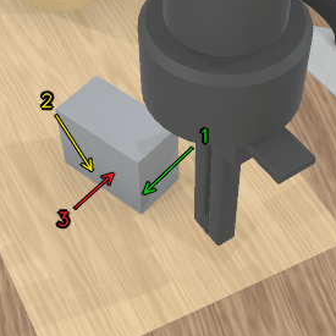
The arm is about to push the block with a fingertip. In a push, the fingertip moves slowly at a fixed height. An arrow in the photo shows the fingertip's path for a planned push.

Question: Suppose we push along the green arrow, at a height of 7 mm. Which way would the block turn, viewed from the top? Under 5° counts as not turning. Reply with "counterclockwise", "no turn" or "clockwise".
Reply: clockwise
